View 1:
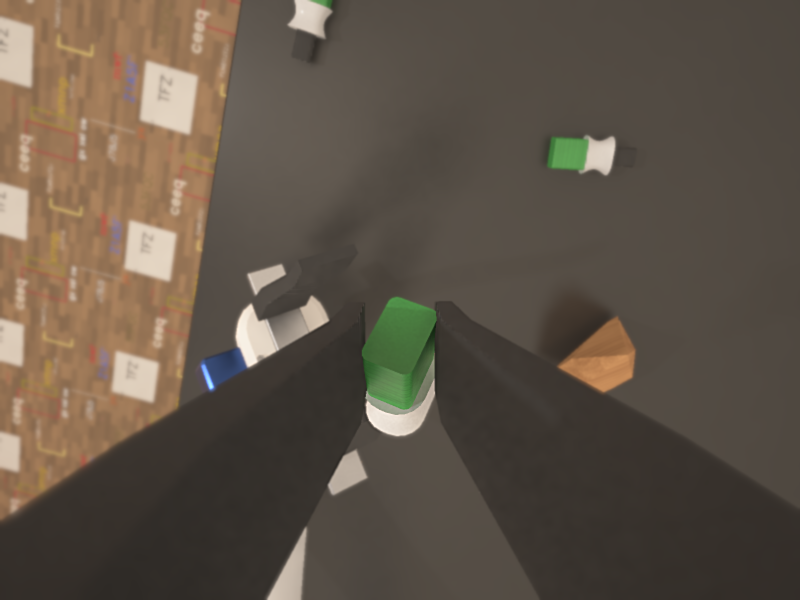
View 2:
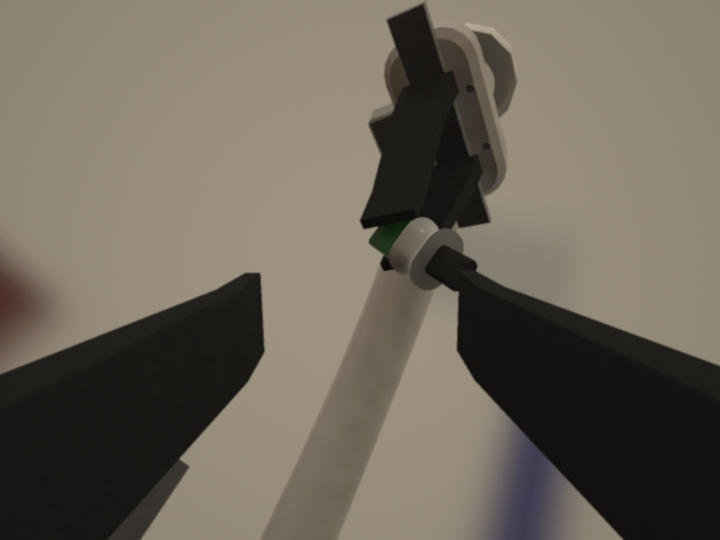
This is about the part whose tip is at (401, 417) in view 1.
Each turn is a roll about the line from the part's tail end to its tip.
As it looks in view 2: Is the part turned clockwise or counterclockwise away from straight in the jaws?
counterclockwise
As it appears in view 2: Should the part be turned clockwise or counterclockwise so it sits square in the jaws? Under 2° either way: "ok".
clockwise
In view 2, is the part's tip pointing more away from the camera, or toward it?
toward
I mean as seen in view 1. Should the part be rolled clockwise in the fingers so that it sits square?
no
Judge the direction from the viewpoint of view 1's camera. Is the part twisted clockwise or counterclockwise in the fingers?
clockwise
